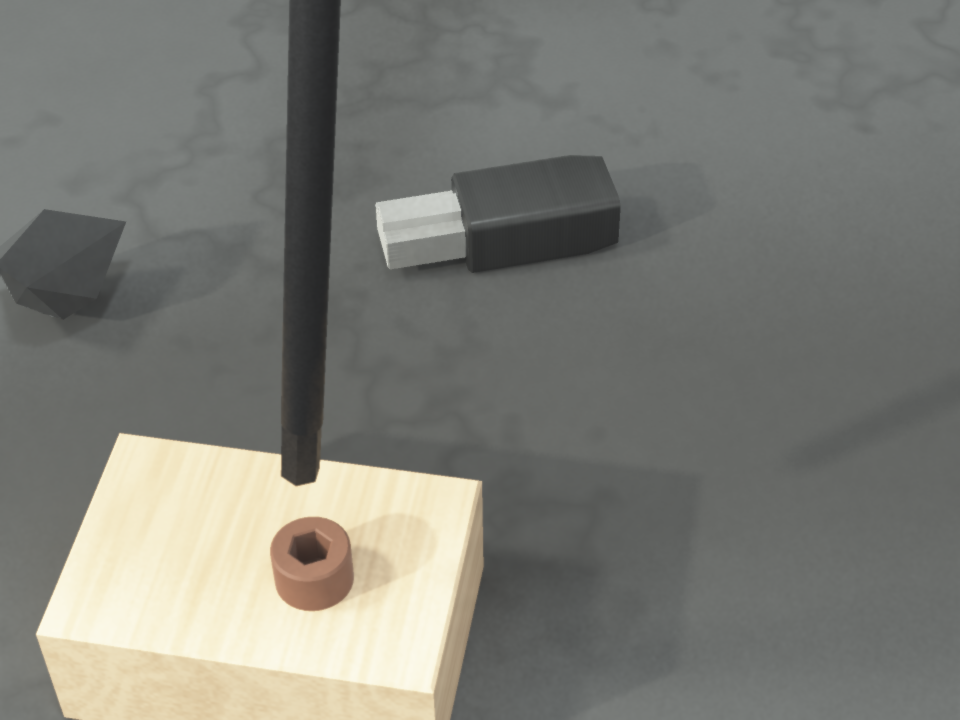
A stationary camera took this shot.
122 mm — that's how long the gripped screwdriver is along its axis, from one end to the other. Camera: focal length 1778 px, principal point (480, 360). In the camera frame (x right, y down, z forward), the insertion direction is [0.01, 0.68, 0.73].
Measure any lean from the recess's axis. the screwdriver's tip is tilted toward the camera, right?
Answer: yes
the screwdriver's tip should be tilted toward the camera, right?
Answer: no
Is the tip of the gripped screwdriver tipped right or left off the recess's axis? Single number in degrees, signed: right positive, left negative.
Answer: -7
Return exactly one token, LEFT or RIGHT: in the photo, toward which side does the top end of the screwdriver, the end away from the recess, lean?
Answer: RIGHT
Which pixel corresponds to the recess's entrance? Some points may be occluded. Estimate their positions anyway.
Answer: (310, 546)
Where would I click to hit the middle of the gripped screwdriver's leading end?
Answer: (300, 473)
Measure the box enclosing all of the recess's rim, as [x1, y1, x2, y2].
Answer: [289, 530, 330, 563]
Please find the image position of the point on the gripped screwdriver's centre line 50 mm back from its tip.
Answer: (309, 175)
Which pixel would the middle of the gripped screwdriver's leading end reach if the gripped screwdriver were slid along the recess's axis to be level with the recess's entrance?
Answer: (310, 546)
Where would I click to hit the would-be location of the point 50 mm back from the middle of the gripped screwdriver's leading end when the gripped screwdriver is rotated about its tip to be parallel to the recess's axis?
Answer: (263, 199)
